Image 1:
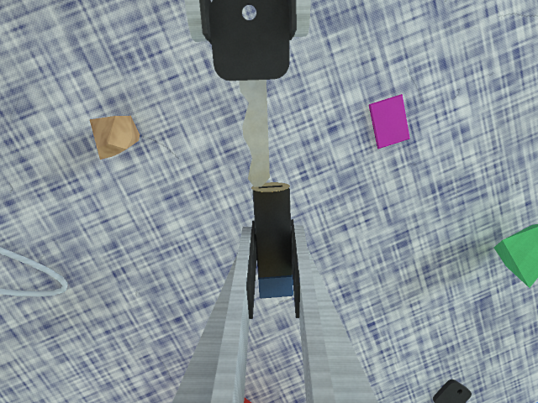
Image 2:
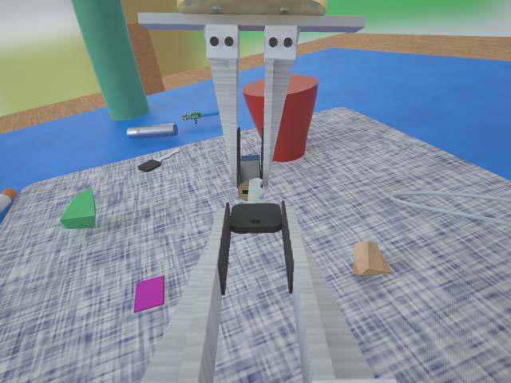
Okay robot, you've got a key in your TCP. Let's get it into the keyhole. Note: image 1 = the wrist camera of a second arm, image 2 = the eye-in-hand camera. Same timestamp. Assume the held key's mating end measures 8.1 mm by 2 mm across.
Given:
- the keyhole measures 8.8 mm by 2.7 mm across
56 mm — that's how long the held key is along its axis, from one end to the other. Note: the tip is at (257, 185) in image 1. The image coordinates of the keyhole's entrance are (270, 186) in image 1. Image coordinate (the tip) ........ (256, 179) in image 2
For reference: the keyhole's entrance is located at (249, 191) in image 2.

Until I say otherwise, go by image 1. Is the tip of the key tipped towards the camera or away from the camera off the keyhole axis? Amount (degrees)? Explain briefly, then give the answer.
Tip at (257, 185)
50 mm back along its center line: (249, 17)
If it were straight, that would be at (247, 21)
The difference has a component of 5.3 px towards the camera
At about 0.85 px/mm, that's 5.3 / 0.85 = 6.2 mm
Its tail end leans asin(6.2 / 50) = 7° that way, so its tip points away from the camera
Final answer: away, 7°
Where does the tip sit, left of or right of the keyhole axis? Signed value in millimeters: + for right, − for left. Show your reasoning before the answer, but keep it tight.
Tip at (257, 185), keyhole at (270, 186)
Gap along the axis ≈ 2.9 mm
Pushed straight in, it lands at (258, 194)
Its miss has a component of 12.6 px left
Scale that way ≈ 2.84 px/mm
Offset = 12.6 / 2.84 = 4.4 mm
Final answer: -4.4
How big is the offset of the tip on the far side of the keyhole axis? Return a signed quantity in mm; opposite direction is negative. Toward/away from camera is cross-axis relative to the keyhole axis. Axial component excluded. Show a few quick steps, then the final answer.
Image 1: tip at (257, 185), keyhole at (270, 186)
Image 2: tip at (256, 179), keyhole at (249, 191)
Let g be the gap along the axis, d the offset away from image 1's camera, and s the offset to the right in image 1
s ≈ -4.4 mm
In image 1 it looks 0.6 mm out along the axis: 0.97 g + 0.24 d = 0.6
In image 2 it looks -6.8 mm out along the axis: 0.51 g + 0.86 d + 0.05 s = -6.8
Solving: g = 2.9 mm, d = -9.4 mm
Final answer: -9.4
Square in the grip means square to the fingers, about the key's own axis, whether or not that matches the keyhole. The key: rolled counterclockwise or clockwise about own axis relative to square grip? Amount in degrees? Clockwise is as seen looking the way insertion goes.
0°
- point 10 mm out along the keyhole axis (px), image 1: (269, 159)
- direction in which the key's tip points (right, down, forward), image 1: [0.03, 0.92, 0.40]
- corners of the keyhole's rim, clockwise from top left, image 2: (241, 190), (257, 189), (257, 193), (242, 194)
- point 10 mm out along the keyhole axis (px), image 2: (249, 200)
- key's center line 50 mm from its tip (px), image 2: (255, 223)
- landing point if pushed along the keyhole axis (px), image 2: (256, 177)
